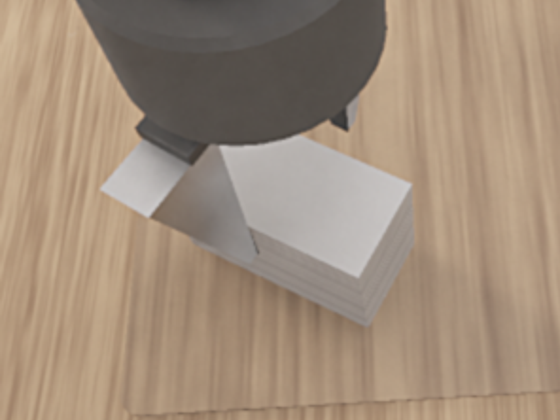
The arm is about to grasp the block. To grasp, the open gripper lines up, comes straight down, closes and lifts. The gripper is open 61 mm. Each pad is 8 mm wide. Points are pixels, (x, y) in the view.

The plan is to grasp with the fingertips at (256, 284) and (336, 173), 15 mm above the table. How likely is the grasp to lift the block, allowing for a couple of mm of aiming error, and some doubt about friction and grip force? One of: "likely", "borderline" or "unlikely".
likely
